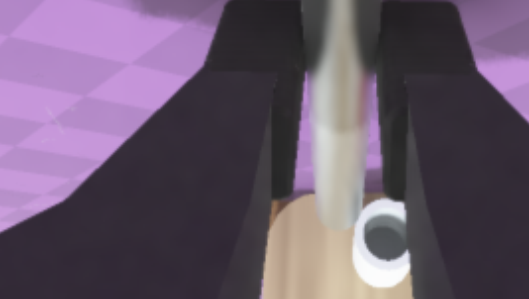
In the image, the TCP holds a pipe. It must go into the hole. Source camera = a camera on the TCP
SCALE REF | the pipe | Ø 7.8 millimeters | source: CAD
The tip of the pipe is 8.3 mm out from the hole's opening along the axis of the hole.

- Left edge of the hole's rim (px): x=363, y=233
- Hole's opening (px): x=387, y=233
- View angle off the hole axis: 10.6 deg
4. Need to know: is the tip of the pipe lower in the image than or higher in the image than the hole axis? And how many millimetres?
2.8 mm higher
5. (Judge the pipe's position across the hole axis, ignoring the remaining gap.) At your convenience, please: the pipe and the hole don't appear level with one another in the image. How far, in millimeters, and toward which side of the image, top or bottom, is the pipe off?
Toward the top, 2.8 mm
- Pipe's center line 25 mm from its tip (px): x=339, y=158
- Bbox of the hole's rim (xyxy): [363, 207, 411, 260]
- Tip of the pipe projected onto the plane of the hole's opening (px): x=338, y=216
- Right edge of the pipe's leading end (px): x=362, y=205
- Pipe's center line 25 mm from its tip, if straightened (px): x=339, y=165
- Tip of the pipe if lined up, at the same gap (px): x=390, y=224
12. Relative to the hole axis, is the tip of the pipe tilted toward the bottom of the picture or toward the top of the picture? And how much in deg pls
2.3 deg down
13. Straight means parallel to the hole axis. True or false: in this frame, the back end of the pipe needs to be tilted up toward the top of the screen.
False
